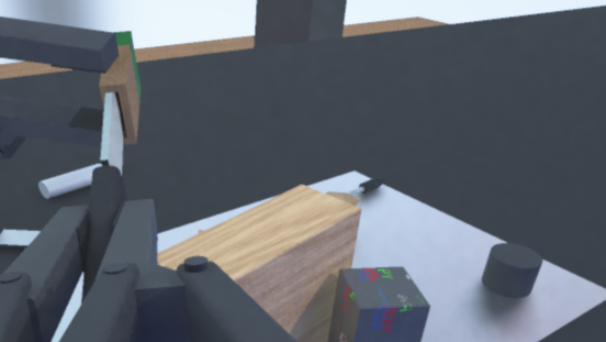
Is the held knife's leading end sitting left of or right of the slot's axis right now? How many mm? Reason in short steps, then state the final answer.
Tip at (115, 102), slot at (118, 116)
Gap along the axis ≈ 0.9 mm
Pushed straight in, it lands at (115, 100)
Its miss has a component of 5.0 px left
Scale that way ≈ 2.79 px/mm
Offset = 5.0 / 2.79 = 1.8 mm
Final answer: Left, 1.8 mm
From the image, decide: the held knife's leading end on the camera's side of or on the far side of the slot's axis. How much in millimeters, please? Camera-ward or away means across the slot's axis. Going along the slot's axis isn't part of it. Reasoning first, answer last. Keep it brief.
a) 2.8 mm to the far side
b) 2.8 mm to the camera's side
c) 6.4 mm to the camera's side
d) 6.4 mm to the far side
Tip at (115, 102), slot at (118, 116)
Gap along the axis ≈ 0.9 mm
Pushed straight in, it lands at (115, 100)
Its miss has a component of 14.7 px towards the camera
Scale that way ≈ 2.28 px/mm
Offset = 14.7 / 2.28 = 6.4 mm
Final answer: c
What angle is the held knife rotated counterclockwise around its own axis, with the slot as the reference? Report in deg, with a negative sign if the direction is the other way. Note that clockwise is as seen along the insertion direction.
2
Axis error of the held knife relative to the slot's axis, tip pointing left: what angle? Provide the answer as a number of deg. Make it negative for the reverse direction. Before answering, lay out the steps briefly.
Tip at (115, 102)
50 mm back along its center line: (109, 204)
If it were straight, that would be at (102, 202)
The difference has a component of 7.6 px right
At about 3.38 px/mm, that's 7.6 / 3.38 = 2.2 mm
Its rear end leans asin(2.2 / 50) = 3° that way, so its tip points left
Final answer: 3
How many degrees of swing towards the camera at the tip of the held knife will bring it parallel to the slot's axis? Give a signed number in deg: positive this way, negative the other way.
0
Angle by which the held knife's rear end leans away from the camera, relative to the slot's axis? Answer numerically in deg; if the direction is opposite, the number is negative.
0
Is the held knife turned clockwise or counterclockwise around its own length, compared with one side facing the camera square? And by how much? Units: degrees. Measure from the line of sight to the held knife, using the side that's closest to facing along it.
Counterclockwise, 14°
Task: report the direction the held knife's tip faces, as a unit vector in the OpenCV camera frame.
[-0.03, -0.76, 0.65]
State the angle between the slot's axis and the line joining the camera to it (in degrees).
37°
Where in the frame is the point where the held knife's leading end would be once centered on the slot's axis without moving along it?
(118, 117)
